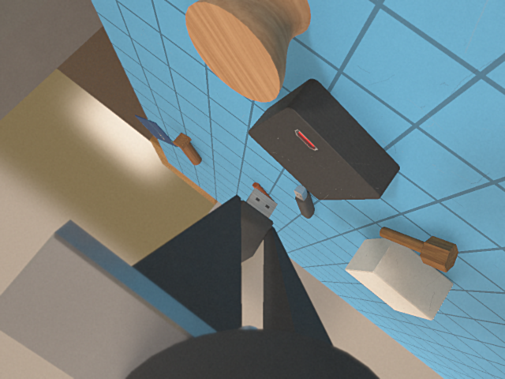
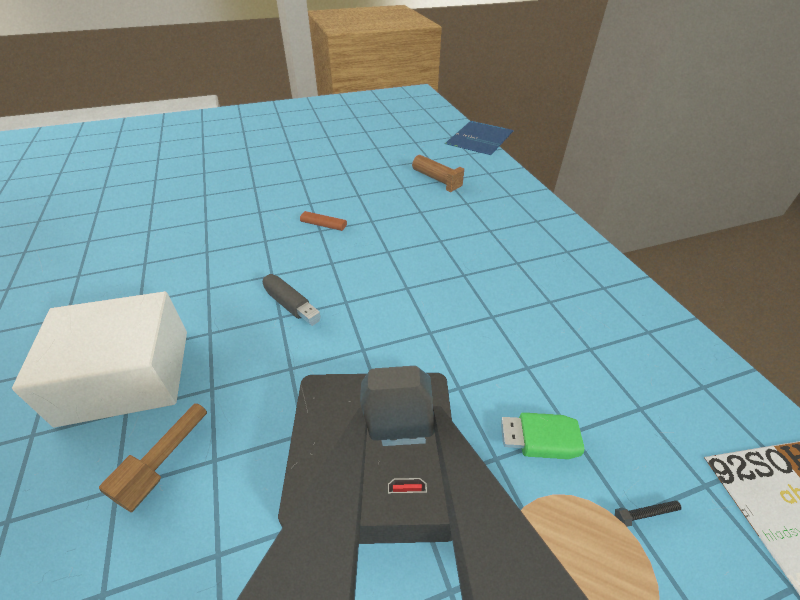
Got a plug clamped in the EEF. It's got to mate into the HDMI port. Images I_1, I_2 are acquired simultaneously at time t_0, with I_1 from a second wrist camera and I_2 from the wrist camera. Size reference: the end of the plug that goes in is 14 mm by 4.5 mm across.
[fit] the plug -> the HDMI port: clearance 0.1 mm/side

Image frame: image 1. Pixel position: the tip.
[265, 196]
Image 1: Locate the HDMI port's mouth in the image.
[305, 140]
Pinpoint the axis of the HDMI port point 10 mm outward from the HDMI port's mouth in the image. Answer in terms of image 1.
[294, 154]
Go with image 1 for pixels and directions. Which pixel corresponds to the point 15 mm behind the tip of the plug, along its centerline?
[249, 221]
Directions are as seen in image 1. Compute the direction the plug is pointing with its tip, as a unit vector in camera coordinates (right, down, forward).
[0.54, -0.82, 0.21]
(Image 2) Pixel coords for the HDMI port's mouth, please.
[407, 485]
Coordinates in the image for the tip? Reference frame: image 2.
[404, 438]
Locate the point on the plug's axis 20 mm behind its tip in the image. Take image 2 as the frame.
[398, 405]
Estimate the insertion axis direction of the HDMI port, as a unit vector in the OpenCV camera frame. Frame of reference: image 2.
[-0.01, 0.72, 0.70]
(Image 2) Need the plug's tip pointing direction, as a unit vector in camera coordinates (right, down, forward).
[0.09, 0.71, 0.70]
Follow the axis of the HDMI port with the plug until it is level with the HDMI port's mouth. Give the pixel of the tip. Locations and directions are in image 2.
[402, 485]
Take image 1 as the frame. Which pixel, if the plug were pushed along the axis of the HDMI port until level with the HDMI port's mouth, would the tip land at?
[307, 142]
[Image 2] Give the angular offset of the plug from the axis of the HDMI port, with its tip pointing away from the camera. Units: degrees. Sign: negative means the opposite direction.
0
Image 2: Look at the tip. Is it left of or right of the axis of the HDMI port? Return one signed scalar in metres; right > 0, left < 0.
-0.0017
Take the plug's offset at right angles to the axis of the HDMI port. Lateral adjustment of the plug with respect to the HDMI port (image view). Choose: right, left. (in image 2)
Right
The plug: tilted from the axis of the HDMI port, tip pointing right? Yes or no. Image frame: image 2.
yes
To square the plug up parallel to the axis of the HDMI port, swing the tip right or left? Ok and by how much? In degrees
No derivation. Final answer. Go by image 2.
5° left
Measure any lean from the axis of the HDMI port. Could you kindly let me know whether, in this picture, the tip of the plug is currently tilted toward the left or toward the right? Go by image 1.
The tip is tilted toward the left.
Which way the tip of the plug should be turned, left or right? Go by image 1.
It should be turned to the right.
